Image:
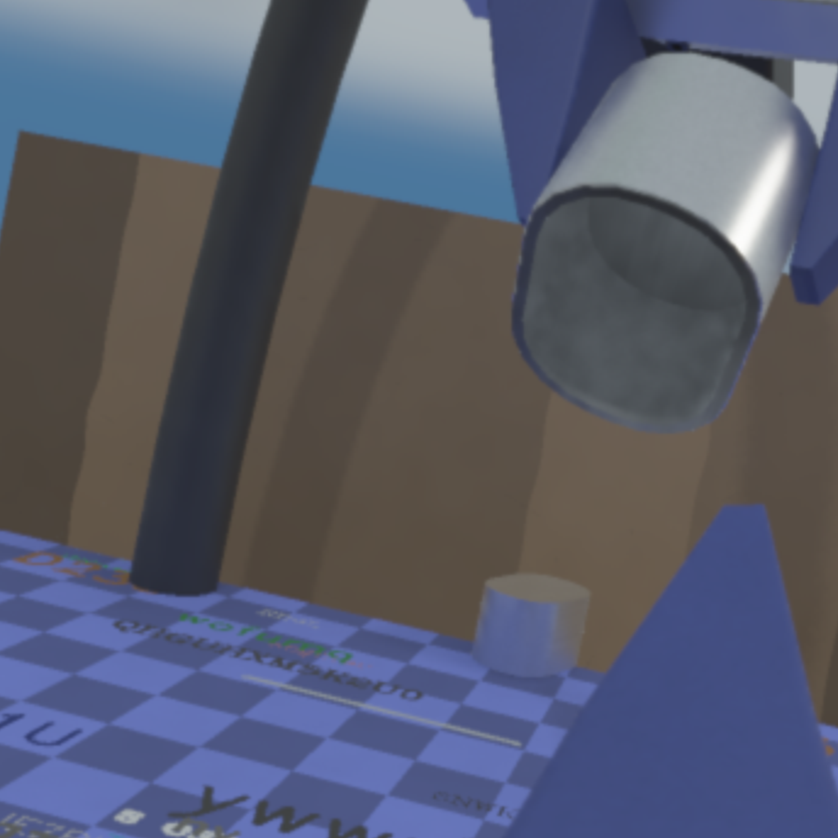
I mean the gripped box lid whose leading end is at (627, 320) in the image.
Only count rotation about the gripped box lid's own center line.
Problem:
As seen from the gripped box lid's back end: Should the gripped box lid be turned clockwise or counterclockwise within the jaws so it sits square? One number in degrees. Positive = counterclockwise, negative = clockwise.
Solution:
-17
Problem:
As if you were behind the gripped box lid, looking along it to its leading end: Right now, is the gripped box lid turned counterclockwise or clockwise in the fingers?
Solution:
Counterclockwise
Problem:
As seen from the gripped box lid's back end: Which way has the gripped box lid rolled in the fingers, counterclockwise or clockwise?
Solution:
Counterclockwise
